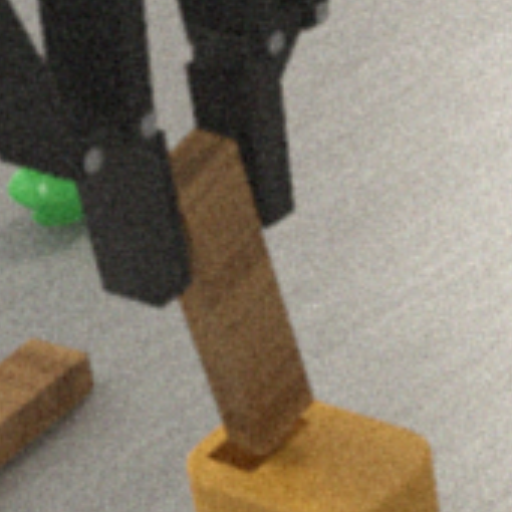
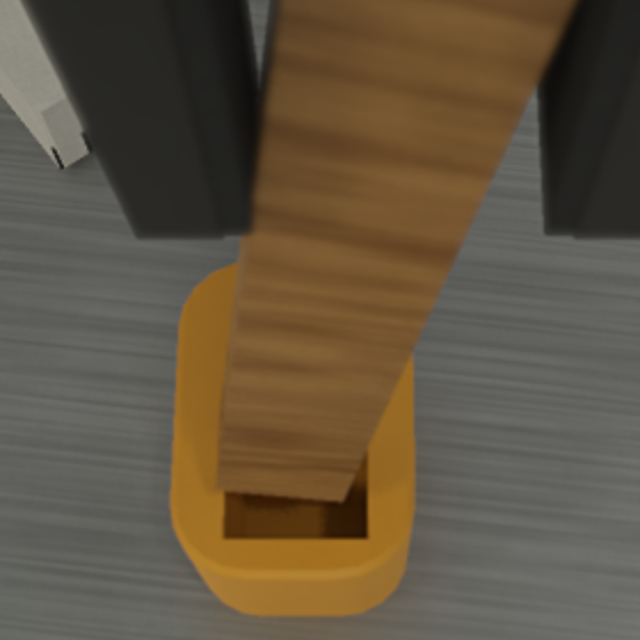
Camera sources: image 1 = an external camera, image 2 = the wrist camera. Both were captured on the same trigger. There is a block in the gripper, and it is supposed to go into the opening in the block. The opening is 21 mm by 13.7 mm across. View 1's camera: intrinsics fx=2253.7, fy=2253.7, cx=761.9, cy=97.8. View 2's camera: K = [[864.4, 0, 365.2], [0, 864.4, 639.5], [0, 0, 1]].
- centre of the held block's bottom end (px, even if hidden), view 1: [273, 424]
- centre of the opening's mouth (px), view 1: [258, 439]
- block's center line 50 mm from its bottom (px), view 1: [220, 266]
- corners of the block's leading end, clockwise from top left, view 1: [279, 392], [310, 404], [267, 456], [235, 443]
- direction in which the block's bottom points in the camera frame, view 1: [0.07, 0.75, 0.66]
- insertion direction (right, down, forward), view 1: [0.03, 0.88, 0.47]
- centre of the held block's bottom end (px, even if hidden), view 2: [280, 464]
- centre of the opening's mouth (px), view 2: [296, 494]
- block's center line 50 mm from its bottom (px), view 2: [353, 200]
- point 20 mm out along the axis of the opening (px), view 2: [283, 433]
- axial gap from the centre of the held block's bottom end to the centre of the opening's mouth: 3.8 mm
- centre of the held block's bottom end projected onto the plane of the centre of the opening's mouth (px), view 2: [282, 475]
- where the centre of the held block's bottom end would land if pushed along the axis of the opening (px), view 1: [275, 437]

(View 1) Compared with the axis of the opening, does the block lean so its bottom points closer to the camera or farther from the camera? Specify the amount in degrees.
farther, 12 deg

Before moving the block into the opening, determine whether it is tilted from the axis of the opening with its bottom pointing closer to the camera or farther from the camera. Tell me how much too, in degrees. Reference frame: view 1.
farther, 12 deg

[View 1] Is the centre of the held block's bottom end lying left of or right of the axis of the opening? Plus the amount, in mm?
right, 3.6 mm

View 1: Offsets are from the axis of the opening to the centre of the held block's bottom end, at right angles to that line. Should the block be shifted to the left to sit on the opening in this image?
Yes

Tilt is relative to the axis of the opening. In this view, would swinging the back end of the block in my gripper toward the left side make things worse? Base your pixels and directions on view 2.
No
